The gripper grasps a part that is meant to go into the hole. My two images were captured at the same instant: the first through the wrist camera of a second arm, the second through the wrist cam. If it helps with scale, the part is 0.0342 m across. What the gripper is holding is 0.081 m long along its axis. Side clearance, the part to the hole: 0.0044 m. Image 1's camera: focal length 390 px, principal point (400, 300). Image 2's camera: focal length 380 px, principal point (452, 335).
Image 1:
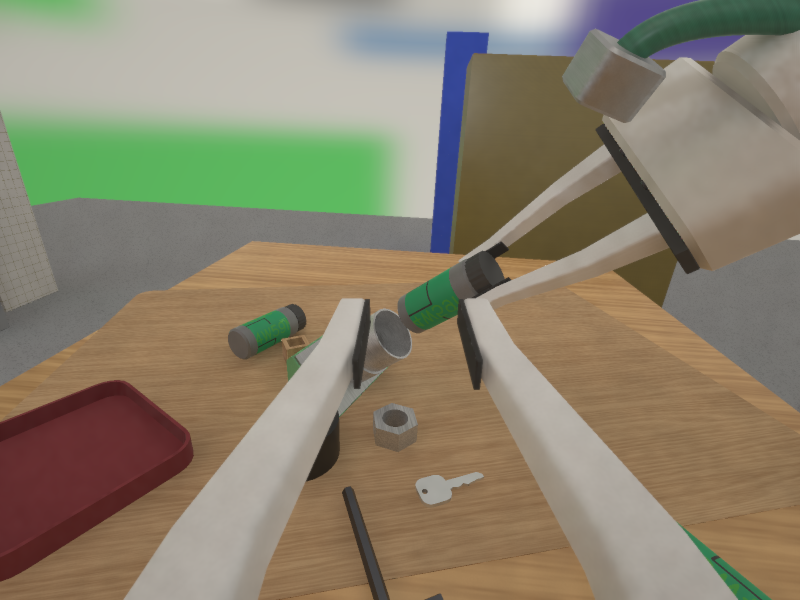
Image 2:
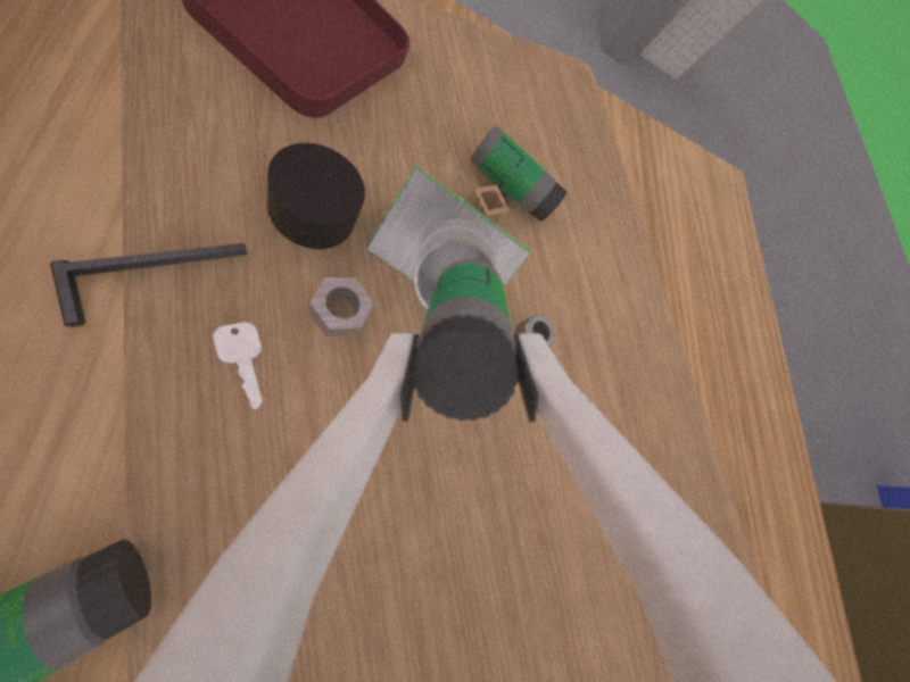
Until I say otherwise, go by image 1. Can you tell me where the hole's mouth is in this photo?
(393, 333)
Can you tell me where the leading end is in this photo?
(410, 315)
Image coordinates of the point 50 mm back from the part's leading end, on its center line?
(458, 289)
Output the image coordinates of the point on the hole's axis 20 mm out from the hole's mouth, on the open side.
(410, 323)
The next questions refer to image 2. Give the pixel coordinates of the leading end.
(469, 291)
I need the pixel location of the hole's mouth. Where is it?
(456, 281)
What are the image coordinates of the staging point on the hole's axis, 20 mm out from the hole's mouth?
(456, 293)
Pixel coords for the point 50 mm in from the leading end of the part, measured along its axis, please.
(467, 334)
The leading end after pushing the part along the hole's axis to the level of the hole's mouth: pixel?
(468, 278)
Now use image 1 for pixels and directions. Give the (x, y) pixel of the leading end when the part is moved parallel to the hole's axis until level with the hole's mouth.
(392, 325)
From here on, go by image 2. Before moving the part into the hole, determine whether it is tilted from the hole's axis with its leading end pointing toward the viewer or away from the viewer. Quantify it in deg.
0°
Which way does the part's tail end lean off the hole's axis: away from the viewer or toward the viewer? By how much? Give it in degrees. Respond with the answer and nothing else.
0°
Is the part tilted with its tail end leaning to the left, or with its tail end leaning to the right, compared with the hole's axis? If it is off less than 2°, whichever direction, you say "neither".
left
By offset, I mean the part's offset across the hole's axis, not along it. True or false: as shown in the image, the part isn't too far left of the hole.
True
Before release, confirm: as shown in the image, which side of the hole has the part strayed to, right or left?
Right
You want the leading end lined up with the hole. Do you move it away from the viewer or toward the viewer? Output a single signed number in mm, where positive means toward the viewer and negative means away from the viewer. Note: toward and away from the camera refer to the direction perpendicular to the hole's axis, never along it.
-1.6
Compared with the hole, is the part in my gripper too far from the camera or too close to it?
It's too close to the camera.
